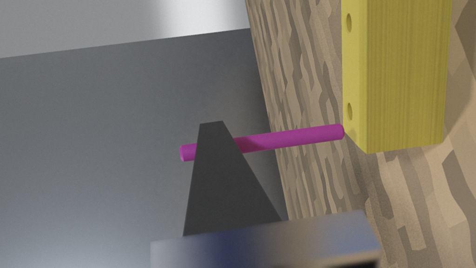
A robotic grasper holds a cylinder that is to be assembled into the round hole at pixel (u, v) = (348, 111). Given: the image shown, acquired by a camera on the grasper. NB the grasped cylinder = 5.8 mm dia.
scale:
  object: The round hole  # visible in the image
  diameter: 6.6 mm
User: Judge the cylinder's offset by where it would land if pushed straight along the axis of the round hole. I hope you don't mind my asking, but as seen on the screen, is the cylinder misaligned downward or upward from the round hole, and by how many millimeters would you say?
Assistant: Downward, 6.7 mm

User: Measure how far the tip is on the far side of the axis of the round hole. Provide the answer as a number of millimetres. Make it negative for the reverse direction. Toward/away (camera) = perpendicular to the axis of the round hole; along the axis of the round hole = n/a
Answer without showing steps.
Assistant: -10.4
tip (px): (342, 131)
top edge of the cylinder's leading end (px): (342, 125)
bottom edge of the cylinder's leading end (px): (343, 136)
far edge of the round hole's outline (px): (346, 112)
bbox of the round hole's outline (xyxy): [346, 102, 351, 120]
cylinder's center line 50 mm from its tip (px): (200, 151)
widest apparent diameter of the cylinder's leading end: 12 px
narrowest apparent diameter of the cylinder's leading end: 3 px
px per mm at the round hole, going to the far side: 0.8
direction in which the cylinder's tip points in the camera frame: [0.99, -0.14, 0.08]
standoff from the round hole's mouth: 6.4 mm
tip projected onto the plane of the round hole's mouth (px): (360, 128)
